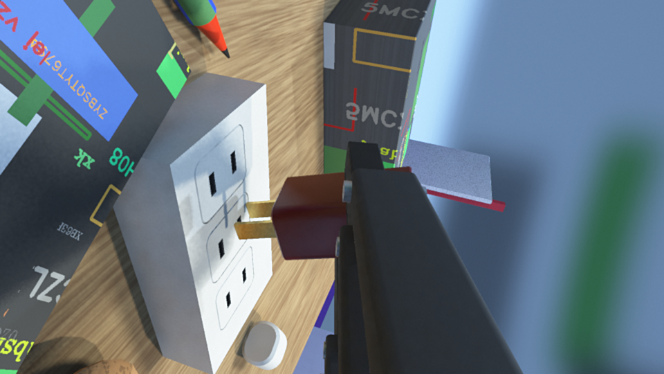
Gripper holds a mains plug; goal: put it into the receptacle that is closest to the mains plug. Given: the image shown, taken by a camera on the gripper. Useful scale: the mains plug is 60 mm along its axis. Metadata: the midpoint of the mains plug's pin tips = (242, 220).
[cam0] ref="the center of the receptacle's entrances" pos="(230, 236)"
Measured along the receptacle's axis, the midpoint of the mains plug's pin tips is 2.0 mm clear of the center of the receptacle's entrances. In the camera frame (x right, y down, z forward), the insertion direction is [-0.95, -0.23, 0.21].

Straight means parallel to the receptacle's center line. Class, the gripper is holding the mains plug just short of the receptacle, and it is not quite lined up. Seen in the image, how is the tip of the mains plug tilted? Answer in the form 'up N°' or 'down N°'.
down 18°
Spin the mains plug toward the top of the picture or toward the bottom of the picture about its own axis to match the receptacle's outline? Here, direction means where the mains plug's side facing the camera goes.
Down
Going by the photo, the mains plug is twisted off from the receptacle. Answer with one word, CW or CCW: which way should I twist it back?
CCW
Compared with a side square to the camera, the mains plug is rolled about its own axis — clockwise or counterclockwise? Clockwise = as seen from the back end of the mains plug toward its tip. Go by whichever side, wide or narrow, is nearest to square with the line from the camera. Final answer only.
Counterclockwise
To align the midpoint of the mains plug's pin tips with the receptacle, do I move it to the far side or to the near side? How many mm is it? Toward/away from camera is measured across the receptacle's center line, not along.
0.5 mm to the near side
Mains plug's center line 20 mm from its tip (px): (296, 216)
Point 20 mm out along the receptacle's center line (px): (283, 252)
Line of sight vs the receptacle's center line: 67°
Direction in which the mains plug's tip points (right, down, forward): [-0.98, 0.08, 0.20]
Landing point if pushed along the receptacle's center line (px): (237, 218)
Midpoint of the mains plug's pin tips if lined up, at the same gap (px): (236, 238)
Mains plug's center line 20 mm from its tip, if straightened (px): (295, 235)
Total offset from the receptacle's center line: 6.5 mm
